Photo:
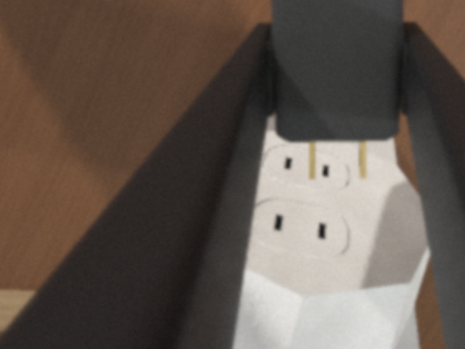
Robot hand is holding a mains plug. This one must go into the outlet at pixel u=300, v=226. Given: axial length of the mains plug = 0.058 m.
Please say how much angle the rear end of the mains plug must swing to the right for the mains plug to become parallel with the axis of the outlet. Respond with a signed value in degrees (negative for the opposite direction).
12.5

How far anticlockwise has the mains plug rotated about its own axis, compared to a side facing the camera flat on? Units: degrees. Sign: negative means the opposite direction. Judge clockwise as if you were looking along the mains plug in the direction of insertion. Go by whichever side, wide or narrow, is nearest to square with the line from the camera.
0.3

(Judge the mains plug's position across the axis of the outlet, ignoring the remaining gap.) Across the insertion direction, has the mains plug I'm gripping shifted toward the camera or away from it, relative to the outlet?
It has shifted toward the camera.

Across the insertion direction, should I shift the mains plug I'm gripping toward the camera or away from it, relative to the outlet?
I should shift it away from the camera.

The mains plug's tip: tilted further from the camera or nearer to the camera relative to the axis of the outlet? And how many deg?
4.2° further

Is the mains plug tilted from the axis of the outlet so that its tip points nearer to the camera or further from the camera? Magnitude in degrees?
4.2° further

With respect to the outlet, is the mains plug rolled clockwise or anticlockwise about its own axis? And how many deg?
1.6° anticlockwise
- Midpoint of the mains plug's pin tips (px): x=337, y=172
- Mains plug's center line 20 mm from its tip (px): x=337, y=102
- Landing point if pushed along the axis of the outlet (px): x=313, y=265
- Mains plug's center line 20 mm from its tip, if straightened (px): x=355, y=102
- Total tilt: 13.2°
